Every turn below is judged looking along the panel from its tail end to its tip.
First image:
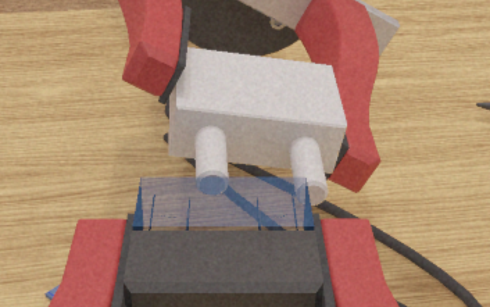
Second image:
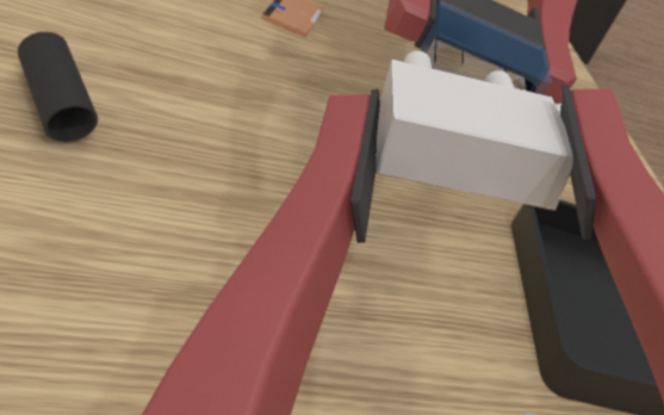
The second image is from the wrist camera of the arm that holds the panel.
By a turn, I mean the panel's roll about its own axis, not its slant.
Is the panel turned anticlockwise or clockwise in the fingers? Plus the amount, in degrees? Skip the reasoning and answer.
clockwise, 19°
